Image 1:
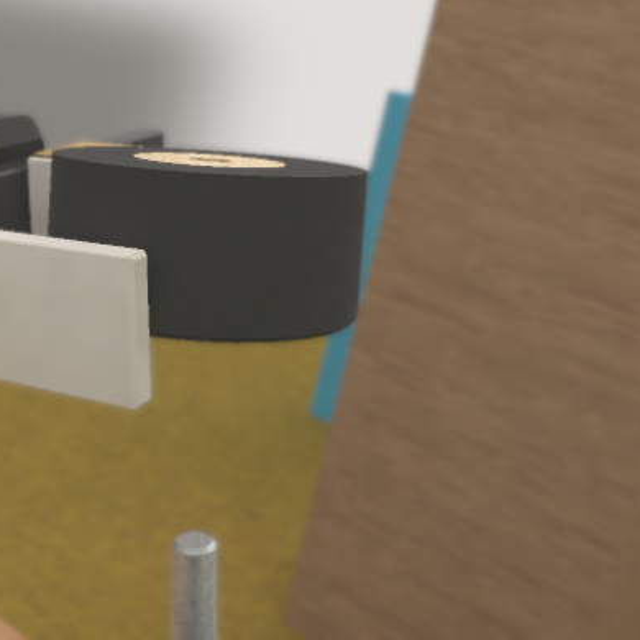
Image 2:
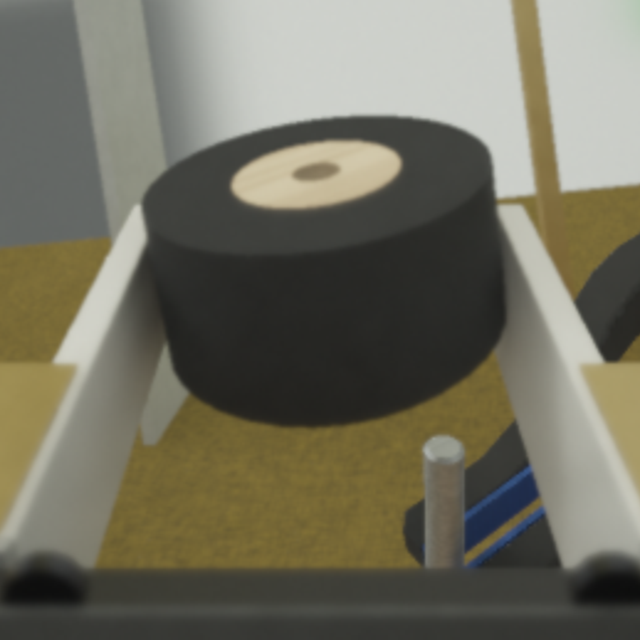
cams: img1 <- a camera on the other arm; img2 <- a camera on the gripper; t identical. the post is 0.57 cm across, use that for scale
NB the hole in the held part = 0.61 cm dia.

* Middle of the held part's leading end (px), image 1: (200, 307)
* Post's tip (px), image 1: (194, 540)
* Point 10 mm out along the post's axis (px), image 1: (194, 463)
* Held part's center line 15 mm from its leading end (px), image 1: (207, 196)
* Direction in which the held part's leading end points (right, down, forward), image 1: [-0.06, 0.99, 0.09]
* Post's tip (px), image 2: (444, 446)
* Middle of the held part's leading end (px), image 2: (337, 320)
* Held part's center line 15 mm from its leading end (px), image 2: (321, 209)
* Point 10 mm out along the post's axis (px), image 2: (443, 384)
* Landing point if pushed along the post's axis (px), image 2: (344, 490)
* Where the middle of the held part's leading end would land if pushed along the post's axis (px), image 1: (200, 485)
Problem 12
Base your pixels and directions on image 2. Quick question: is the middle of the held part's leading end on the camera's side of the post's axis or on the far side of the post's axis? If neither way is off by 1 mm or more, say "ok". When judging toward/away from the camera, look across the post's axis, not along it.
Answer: Camera's side
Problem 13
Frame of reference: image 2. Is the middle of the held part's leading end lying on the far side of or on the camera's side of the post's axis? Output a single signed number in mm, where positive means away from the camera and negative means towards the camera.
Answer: -8.6
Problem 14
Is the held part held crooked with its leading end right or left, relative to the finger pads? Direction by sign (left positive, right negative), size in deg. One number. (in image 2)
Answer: -8
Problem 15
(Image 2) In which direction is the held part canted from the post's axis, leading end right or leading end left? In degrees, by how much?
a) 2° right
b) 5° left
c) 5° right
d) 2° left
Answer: c
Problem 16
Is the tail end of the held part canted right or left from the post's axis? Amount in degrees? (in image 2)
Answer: Left, 5°
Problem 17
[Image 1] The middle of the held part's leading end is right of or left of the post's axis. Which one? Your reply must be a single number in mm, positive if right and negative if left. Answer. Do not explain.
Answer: 0.8
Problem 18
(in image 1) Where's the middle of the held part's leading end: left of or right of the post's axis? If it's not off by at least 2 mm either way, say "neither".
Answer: neither
